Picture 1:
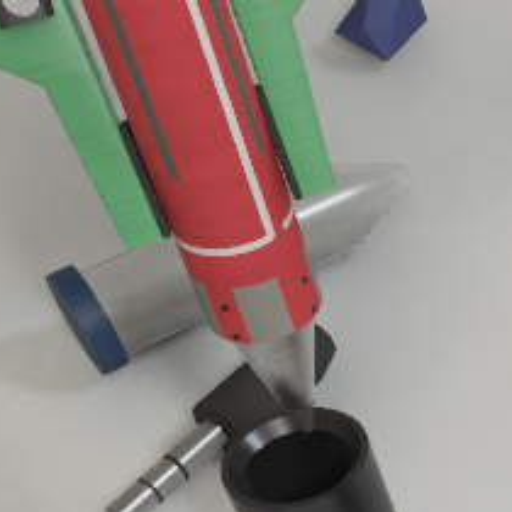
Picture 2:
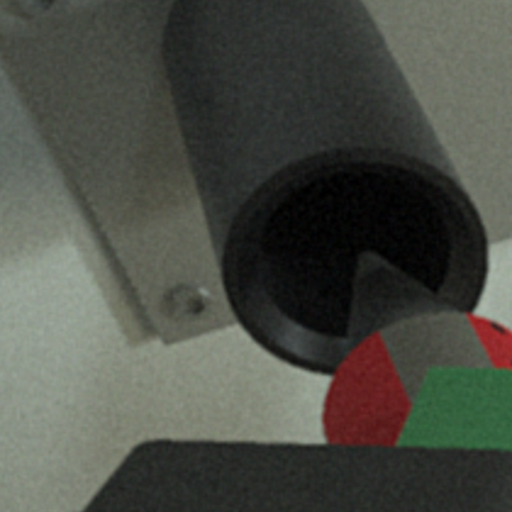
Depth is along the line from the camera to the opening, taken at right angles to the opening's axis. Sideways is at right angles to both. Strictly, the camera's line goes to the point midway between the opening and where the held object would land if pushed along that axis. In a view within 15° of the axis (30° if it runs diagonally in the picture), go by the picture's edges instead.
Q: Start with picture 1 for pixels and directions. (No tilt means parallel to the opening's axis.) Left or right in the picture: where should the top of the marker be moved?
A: Left
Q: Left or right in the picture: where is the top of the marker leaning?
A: Right
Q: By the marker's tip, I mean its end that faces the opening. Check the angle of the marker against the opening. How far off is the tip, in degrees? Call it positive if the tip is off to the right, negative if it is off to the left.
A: -2°
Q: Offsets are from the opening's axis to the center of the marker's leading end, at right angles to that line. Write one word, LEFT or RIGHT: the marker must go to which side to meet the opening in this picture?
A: LEFT
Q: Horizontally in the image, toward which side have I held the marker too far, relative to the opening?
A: The right.
